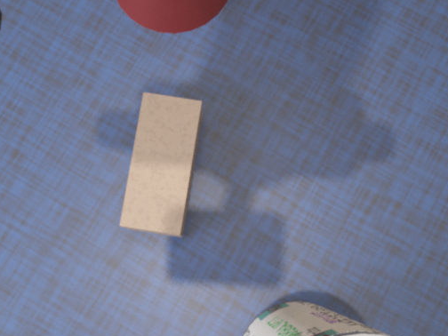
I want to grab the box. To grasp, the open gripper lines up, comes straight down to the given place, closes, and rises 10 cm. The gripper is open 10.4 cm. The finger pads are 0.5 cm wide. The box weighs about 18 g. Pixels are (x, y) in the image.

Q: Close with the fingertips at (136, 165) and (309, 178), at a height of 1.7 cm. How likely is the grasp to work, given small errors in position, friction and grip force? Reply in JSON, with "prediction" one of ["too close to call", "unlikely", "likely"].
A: {"prediction": "too close to call"}
